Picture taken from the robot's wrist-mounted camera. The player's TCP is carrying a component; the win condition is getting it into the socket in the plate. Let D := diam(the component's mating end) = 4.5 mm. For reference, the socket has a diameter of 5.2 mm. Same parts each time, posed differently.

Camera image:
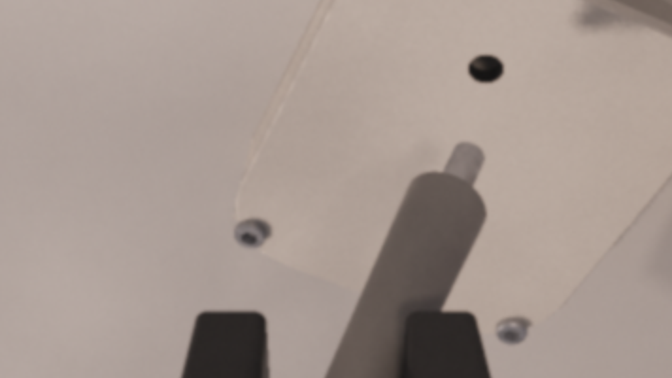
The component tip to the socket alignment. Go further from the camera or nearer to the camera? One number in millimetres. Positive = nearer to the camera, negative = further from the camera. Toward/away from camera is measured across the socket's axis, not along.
-2
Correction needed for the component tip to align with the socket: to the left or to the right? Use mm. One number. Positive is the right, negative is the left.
3
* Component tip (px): (469, 154)

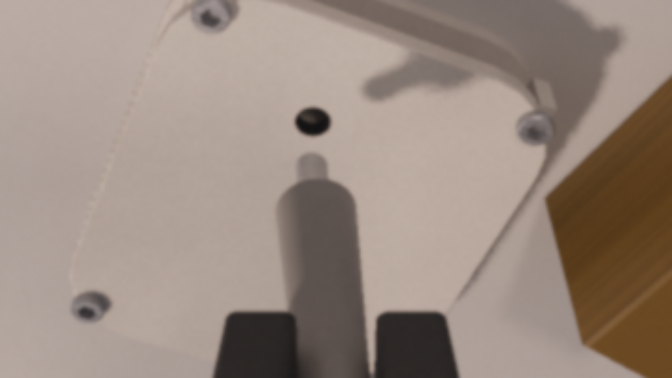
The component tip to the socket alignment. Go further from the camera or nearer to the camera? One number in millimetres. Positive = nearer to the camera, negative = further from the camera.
-1
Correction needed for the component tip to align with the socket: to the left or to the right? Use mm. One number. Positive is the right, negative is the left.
0
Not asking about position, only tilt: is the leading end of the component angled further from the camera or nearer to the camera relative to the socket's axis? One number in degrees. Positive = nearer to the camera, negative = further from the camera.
-4
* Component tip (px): (311, 164)

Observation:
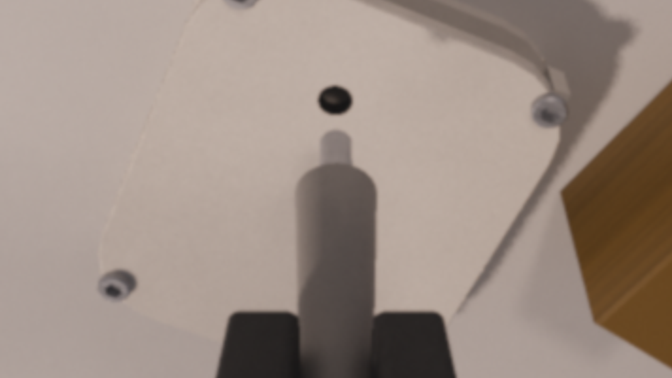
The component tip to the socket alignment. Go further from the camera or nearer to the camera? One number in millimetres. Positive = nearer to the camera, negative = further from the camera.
-5
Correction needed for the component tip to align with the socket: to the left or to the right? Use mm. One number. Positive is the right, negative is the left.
0
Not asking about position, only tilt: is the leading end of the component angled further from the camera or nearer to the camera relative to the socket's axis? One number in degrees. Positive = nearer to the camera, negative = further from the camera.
6
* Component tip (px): (336, 141)

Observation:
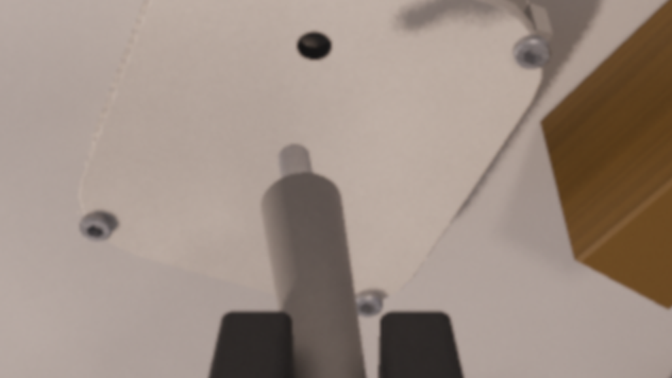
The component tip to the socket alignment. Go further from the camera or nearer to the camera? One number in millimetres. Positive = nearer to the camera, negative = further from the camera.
4
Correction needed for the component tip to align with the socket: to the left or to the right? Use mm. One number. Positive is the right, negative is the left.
2
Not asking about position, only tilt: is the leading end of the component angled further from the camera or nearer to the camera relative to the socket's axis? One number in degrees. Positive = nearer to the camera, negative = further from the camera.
-5
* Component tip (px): (293, 155)

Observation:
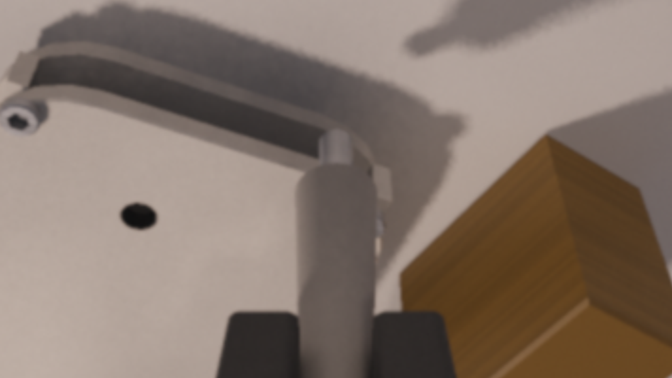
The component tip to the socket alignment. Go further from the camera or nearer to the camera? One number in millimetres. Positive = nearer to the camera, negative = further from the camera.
-19
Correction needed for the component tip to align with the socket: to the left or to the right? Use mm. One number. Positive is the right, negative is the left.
-27
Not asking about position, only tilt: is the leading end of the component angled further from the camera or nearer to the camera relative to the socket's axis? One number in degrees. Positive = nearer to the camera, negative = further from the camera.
0
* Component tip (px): (336, 141)

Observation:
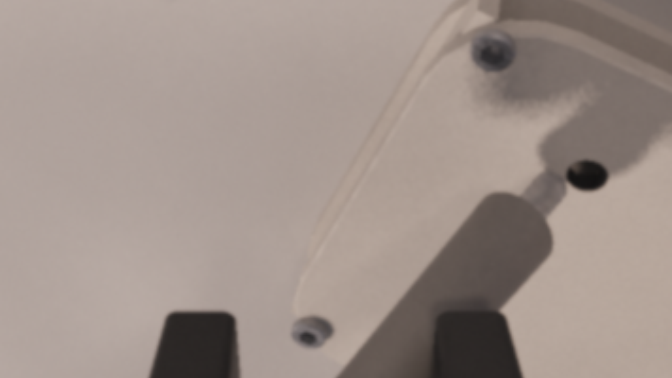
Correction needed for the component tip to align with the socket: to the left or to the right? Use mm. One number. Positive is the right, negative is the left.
5
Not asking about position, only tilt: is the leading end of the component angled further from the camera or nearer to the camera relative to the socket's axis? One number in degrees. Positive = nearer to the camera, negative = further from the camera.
-5
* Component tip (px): (552, 184)

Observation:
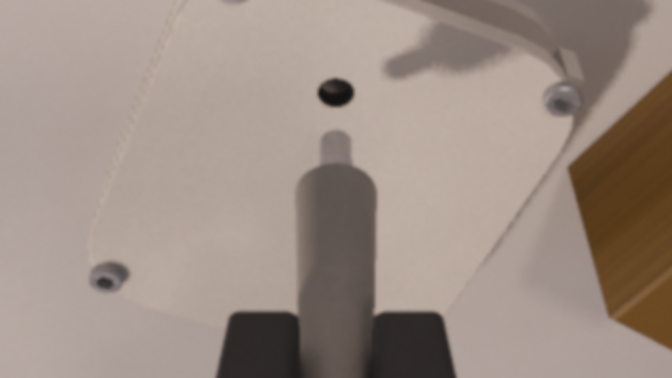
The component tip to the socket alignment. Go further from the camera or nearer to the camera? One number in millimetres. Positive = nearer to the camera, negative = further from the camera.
0
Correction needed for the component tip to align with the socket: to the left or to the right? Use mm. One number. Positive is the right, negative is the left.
0
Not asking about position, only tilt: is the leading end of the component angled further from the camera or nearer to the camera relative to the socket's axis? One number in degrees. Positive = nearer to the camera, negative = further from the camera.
0
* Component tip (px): (336, 141)
